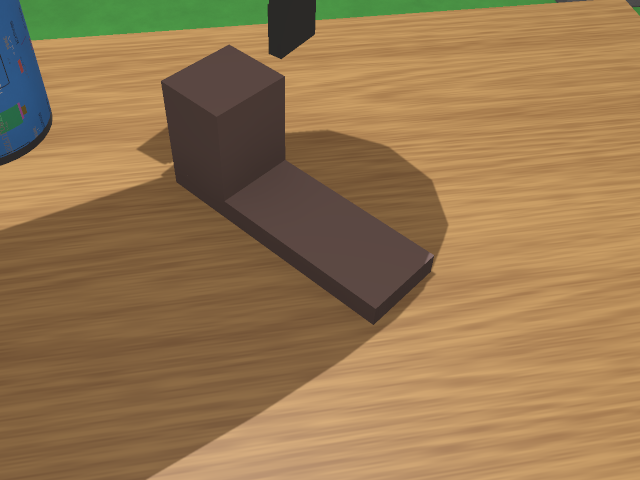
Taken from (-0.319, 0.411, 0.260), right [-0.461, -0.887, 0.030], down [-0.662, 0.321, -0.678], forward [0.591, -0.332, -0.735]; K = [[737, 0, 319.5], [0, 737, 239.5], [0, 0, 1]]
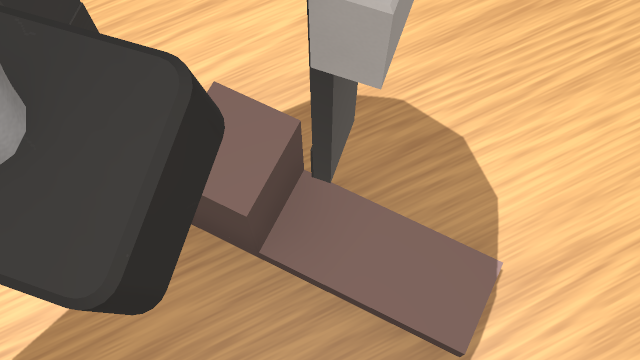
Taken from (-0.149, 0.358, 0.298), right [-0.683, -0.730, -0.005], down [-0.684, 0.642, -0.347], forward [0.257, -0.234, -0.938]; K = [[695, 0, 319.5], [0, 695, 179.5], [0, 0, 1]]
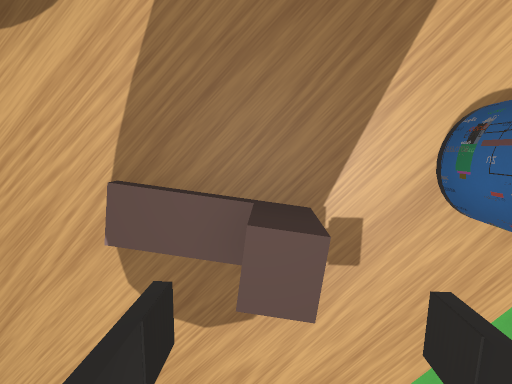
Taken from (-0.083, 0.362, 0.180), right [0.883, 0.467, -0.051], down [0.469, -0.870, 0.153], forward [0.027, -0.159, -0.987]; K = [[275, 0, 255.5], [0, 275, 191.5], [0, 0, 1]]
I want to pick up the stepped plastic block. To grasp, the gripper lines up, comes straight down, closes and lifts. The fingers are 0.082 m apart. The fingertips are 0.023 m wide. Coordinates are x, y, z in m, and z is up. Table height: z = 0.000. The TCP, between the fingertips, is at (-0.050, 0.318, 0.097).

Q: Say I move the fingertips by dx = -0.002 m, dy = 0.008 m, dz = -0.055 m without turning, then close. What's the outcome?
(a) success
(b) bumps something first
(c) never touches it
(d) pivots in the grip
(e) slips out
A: a

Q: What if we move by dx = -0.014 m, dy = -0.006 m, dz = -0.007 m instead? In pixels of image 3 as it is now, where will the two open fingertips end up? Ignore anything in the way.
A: (138, 296) and (368, 306)

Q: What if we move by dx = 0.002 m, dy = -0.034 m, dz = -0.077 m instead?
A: (196, 286) and (327, 291)

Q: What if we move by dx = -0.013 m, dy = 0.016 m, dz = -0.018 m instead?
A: (177, 238) and (394, 244)

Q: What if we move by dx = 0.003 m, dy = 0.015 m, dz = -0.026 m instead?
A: (217, 251) and (418, 258)

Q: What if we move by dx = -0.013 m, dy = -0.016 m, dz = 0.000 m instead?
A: (120, 333) and (364, 344)

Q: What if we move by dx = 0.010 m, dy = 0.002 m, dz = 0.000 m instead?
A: (203, 321) and (457, 332)
